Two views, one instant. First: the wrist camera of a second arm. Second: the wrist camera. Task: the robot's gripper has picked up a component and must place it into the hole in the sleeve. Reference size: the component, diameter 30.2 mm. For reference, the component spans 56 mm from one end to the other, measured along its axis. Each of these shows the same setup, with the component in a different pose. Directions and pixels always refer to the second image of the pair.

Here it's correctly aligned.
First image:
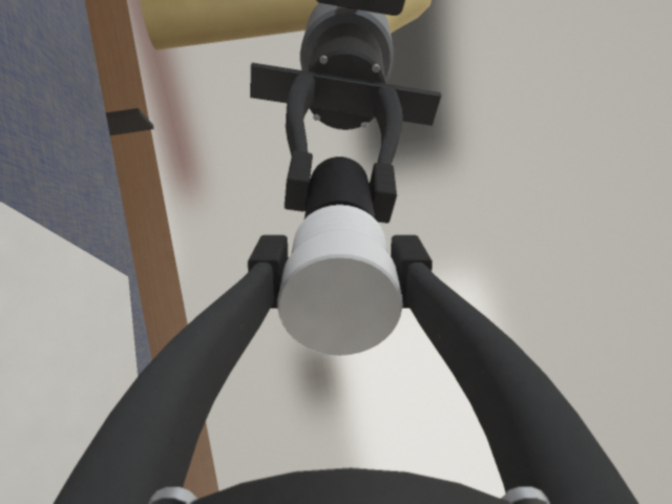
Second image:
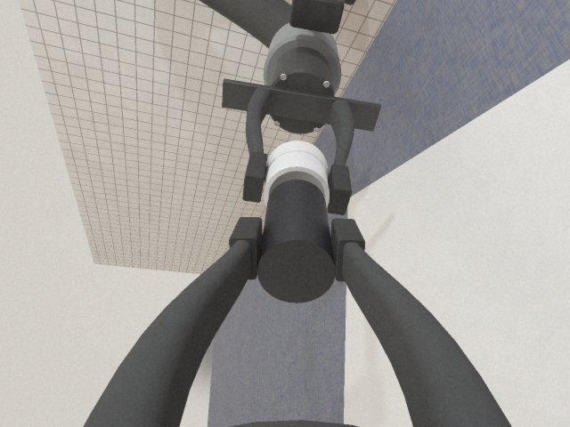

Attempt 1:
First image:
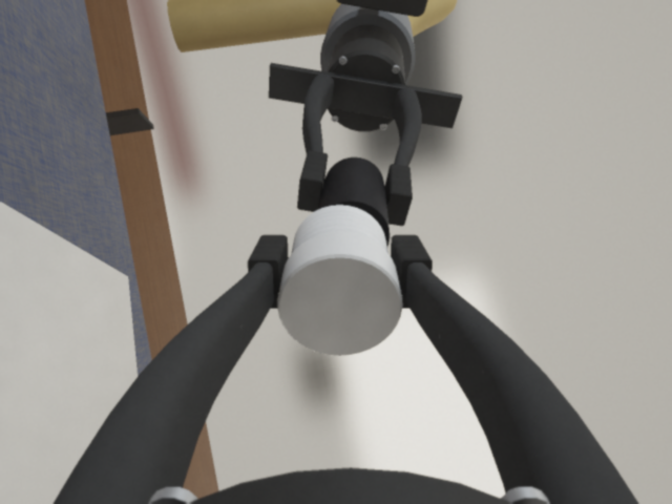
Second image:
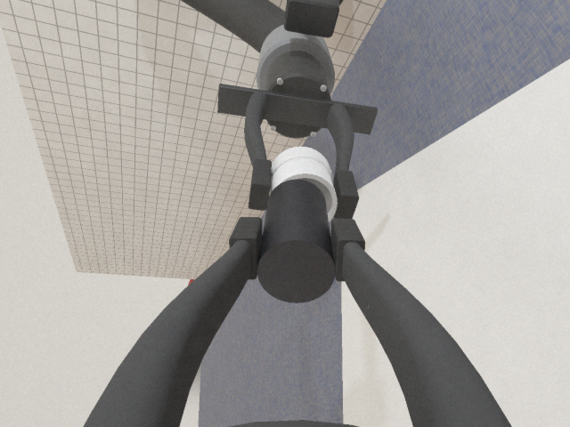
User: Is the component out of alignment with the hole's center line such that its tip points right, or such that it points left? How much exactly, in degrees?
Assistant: right, 3°
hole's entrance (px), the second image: [304, 204]

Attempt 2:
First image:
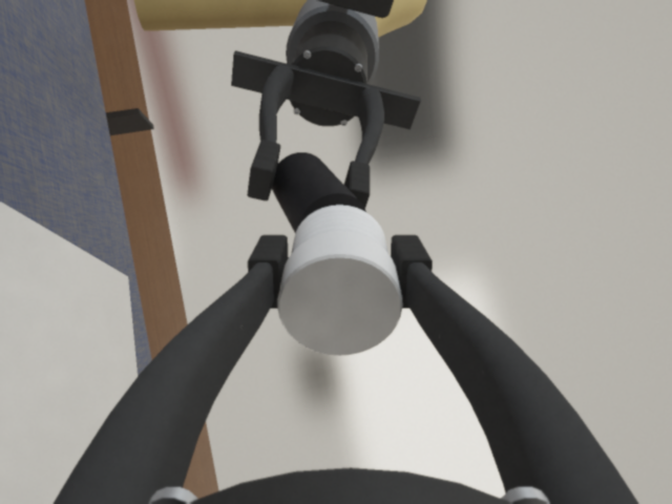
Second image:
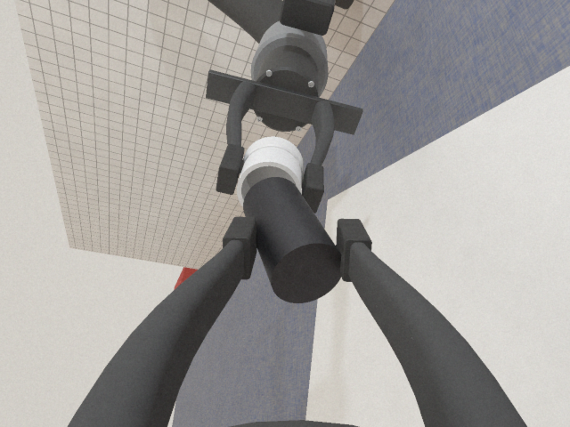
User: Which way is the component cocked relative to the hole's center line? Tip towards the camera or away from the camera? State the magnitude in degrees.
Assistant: towards, 1°
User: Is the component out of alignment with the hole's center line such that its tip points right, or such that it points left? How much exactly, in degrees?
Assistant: left, 18°
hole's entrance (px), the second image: [269, 192]

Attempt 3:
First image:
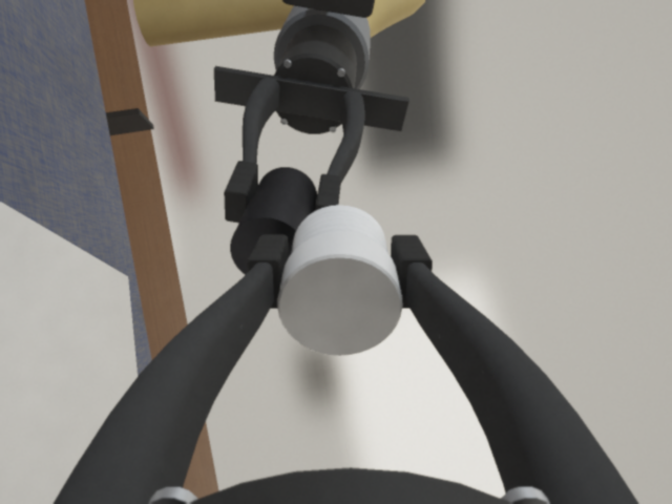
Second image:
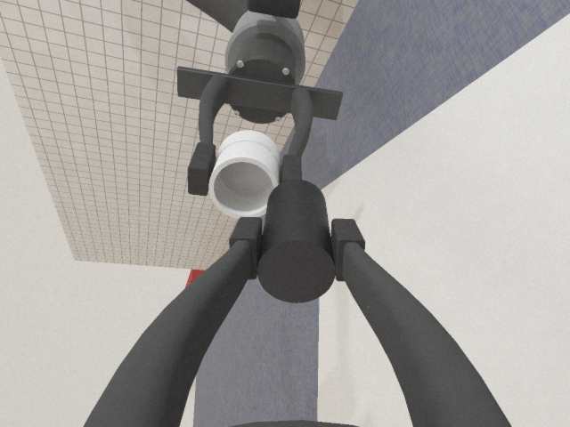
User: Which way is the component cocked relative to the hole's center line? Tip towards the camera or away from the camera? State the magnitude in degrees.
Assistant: away, 1°
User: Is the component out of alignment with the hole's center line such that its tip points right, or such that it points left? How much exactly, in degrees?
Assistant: right, 2°
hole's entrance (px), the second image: [243, 189]
